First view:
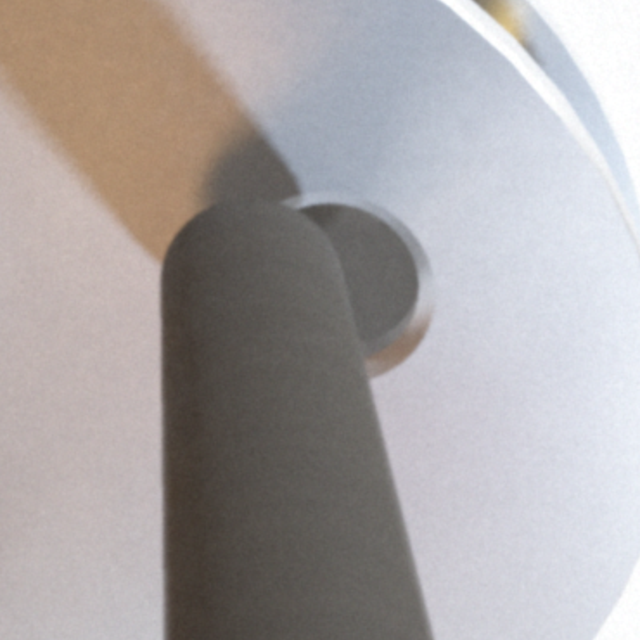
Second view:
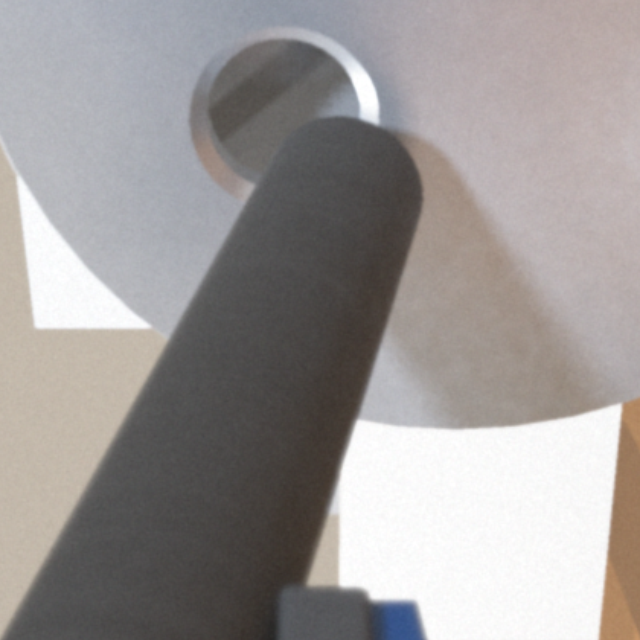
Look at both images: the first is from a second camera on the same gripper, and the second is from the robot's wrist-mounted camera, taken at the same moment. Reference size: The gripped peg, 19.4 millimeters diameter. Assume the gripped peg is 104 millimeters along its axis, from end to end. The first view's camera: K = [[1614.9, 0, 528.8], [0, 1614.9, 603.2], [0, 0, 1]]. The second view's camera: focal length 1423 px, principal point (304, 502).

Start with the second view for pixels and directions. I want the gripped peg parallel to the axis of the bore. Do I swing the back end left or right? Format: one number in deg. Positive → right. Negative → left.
11.0
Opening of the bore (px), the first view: (332, 291)
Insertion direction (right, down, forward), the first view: [0.00, -0.57, 0.82]
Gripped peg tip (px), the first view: (252, 285)
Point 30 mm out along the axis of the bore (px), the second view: (280, 219)
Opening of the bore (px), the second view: (283, 122)
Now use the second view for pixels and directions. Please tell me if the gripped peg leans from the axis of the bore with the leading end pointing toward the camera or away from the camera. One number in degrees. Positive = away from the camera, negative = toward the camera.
-0.5
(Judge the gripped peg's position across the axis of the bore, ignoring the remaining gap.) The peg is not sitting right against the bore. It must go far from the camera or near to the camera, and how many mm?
Near to the camera, by 5.3 mm.
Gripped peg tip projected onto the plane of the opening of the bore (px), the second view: (341, 162)
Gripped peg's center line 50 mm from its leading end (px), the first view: (282, 519)
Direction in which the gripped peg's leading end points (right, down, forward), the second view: [0.19, -0.57, 0.80]
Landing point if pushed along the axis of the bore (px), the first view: (265, 248)
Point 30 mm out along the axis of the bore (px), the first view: (302, 414)
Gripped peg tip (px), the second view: (343, 194)
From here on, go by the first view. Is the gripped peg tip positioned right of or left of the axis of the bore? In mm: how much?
Left, 8.6 mm
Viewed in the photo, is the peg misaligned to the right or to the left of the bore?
Left
